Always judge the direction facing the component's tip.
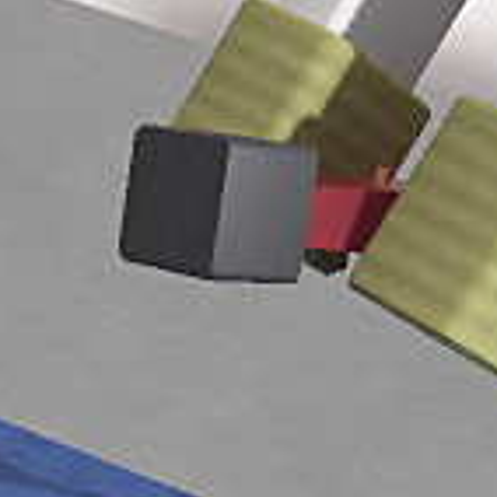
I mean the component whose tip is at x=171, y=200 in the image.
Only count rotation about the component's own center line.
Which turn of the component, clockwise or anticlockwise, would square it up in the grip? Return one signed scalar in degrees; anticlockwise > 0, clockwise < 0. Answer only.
-15

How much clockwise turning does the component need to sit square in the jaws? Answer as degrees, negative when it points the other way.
15
